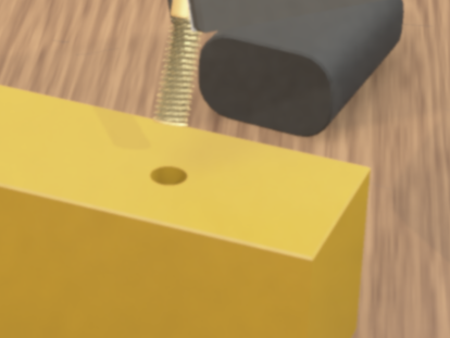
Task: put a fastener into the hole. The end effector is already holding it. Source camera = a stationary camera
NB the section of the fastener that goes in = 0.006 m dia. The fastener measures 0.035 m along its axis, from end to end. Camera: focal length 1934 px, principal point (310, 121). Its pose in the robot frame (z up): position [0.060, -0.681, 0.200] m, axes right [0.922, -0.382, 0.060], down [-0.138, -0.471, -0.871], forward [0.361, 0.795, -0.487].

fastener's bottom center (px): (170, 124)
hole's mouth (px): (168, 175)
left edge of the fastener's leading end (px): (152, 121)
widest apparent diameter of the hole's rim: 37 px
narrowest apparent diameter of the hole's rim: 19 px
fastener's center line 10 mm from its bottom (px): (180, 64)
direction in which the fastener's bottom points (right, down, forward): [-0.17, 0.98, 0.06]
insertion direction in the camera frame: [-0.06, 0.87, 0.49]
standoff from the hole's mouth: 9.9 mm
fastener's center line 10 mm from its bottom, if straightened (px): (171, 70)
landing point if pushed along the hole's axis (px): (168, 175)
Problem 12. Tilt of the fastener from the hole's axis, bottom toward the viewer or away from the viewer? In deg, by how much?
25 degrees toward
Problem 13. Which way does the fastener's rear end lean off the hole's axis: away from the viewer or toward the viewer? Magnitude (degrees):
25 degrees away
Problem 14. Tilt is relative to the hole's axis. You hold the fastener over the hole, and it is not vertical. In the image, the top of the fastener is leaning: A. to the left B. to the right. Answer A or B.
B
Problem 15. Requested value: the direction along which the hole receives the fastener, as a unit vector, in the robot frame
[0.00, 0.00, -1.00]
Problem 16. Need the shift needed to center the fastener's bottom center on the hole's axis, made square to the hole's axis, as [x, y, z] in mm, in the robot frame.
[0.0, 0.0, 0.0]
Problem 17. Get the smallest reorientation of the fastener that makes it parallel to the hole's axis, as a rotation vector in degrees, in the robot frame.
[21, -16, 0]
